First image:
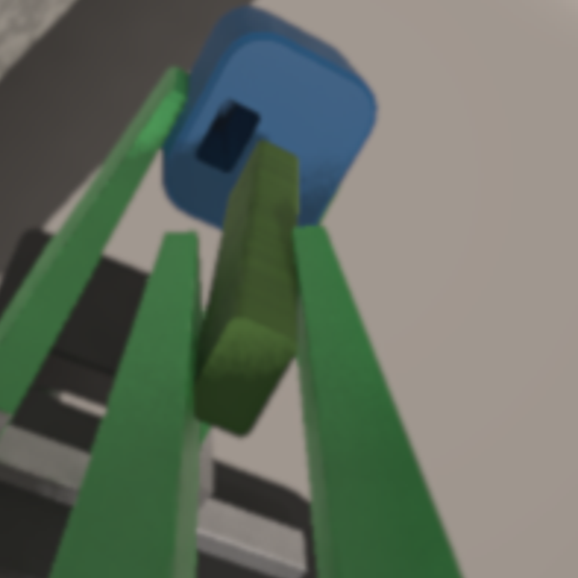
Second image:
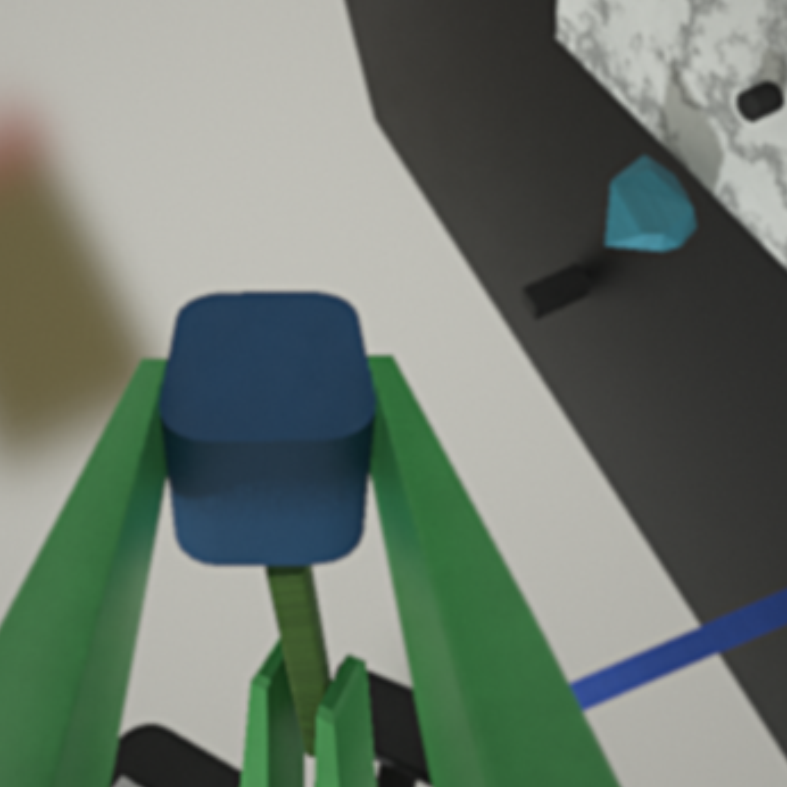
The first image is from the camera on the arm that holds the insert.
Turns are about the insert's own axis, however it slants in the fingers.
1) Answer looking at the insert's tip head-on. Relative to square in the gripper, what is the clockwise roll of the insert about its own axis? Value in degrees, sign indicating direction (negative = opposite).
-28
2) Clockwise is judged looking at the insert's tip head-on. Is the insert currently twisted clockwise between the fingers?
no
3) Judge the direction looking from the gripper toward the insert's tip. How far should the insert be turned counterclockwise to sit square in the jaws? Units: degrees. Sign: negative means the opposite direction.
28
